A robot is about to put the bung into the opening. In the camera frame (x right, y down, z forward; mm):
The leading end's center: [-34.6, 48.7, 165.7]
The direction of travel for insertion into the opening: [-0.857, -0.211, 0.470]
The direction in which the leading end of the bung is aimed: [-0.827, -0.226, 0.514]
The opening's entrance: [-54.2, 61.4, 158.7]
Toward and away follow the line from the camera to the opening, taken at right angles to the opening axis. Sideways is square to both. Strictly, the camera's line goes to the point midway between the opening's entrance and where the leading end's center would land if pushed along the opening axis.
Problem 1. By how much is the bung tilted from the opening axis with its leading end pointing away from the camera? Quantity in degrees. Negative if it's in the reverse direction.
+2

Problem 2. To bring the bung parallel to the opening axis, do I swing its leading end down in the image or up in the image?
down

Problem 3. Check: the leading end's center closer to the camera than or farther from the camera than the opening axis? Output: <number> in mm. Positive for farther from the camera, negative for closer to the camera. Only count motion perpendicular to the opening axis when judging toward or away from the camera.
+4.7

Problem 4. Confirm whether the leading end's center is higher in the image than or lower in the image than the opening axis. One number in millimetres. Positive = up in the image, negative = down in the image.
+21.4
